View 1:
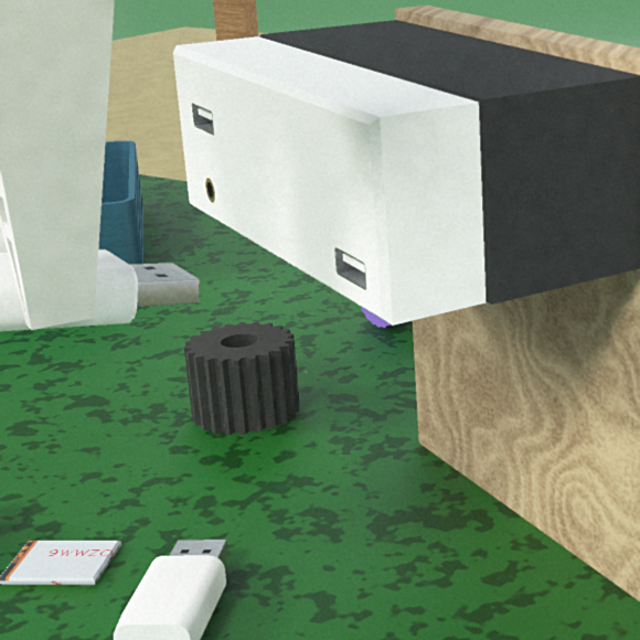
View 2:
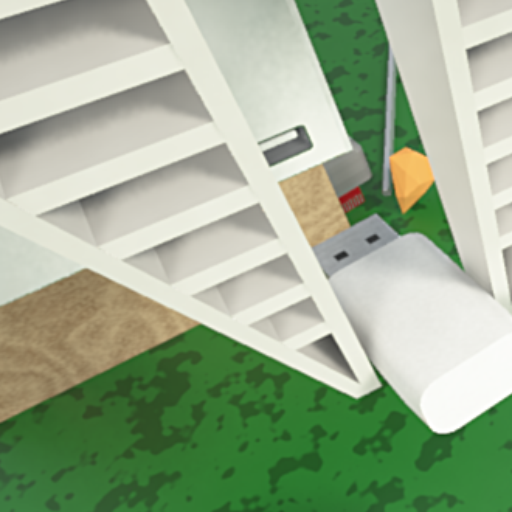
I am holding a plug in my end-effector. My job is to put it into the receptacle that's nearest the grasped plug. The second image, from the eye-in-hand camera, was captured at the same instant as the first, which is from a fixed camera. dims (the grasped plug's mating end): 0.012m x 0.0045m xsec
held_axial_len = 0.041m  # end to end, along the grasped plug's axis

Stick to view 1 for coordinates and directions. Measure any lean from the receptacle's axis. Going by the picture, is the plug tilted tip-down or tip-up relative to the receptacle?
tip-down
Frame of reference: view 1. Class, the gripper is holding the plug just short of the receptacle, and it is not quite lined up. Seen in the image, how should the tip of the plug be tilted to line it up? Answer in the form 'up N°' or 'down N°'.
up 8°
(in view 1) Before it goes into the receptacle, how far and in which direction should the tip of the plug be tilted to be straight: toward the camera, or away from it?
6° toward the camera
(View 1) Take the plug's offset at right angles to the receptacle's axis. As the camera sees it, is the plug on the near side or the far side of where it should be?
the near side
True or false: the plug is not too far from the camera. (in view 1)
True
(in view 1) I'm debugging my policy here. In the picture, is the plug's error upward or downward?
Upward
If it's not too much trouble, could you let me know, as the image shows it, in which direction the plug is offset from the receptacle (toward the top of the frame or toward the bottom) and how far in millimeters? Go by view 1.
Toward the top of the frame, 3.6 mm
